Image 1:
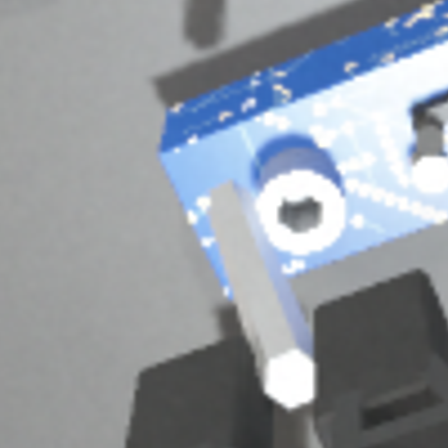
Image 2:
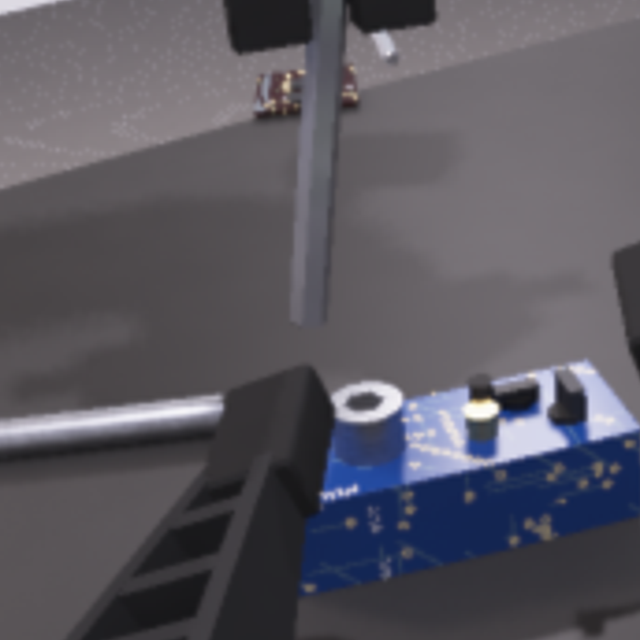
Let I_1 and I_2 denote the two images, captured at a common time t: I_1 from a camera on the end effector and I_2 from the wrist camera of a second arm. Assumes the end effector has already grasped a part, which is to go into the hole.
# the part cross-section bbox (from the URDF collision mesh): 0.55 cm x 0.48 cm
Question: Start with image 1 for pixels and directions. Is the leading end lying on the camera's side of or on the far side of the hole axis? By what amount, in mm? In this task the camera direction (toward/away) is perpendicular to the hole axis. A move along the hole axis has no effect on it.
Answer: camera's side, 5.5 mm
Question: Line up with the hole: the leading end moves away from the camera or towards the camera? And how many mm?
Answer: away, 5.5 mm
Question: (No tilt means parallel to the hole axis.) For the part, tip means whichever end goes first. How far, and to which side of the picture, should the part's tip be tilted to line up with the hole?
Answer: 9° to the right
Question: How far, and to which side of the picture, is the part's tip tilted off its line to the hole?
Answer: 9° to the left
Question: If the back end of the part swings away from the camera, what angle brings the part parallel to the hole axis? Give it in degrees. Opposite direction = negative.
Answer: 8
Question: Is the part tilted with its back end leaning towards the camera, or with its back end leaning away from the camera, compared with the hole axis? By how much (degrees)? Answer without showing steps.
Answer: towards, 8 degrees
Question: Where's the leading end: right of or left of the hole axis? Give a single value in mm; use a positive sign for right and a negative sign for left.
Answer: -8.5
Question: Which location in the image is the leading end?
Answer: (228, 201)
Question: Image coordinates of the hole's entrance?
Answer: (300, 212)
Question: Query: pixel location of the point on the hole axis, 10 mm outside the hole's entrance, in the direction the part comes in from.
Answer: (300, 250)
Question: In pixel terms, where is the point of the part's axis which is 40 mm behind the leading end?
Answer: (278, 335)
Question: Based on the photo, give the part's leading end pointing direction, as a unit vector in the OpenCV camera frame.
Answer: [-0.13, -0.29, 0.95]
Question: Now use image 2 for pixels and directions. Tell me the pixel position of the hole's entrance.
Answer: (364, 401)
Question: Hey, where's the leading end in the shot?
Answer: (308, 322)
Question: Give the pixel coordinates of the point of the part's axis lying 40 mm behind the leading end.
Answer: (325, 47)
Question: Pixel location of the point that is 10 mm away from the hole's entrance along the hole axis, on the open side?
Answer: (356, 340)
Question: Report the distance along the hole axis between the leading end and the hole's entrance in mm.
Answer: 9.7 mm
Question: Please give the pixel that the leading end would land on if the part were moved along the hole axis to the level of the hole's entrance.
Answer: (317, 380)
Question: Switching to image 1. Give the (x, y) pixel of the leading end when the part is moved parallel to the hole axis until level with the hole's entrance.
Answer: (232, 167)
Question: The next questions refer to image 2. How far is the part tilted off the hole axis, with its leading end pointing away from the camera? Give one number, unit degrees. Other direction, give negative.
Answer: -5
